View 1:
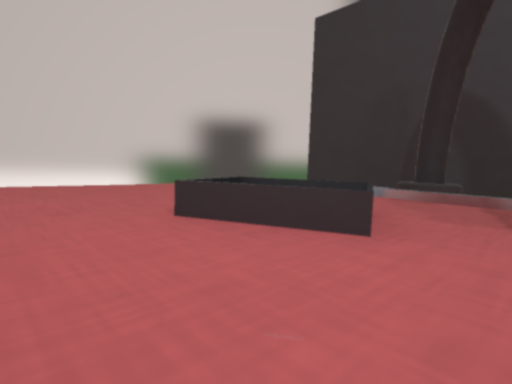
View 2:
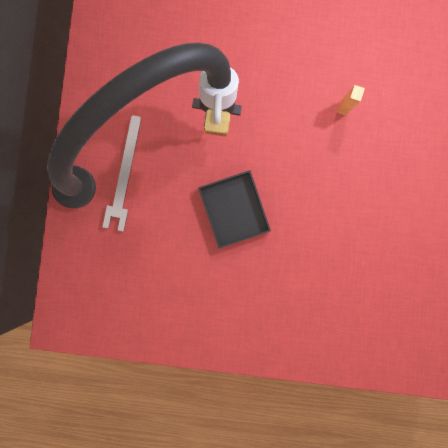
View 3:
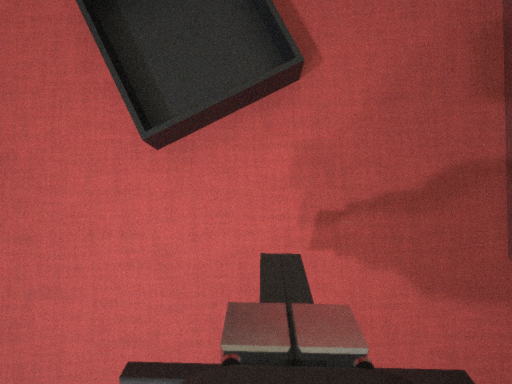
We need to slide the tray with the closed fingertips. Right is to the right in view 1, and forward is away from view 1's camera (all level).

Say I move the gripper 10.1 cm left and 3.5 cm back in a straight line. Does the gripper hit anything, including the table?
No
